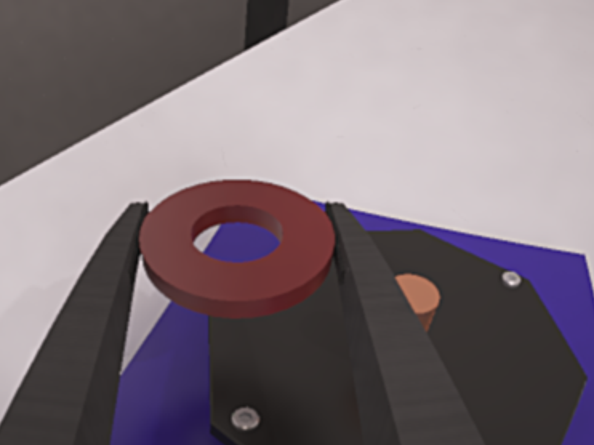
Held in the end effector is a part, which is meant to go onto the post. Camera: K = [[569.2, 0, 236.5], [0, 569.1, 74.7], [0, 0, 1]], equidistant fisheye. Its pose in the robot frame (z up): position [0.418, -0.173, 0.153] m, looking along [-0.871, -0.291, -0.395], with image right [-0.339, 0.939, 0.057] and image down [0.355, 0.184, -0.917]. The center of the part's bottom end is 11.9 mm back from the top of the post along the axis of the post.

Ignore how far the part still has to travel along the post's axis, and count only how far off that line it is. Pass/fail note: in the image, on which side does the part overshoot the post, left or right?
Left
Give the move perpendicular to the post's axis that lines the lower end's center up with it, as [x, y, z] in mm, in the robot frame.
[-13.0, 42.7, 0.0]
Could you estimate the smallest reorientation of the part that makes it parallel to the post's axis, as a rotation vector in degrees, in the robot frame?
[-3, -1, 0]
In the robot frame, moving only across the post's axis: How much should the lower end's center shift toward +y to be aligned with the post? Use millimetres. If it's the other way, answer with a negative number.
42.7
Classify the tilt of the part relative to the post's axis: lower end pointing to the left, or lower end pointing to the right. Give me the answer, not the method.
Right
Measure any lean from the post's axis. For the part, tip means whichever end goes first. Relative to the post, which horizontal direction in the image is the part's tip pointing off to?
Right
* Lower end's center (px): [236, 250]
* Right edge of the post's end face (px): [439, 297]
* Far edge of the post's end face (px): [413, 275]
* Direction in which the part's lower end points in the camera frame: [0.00, 0.92, 0.39]
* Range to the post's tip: 14.8 cm
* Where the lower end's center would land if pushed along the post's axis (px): [234, 286]
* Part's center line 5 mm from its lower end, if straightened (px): [238, 233]
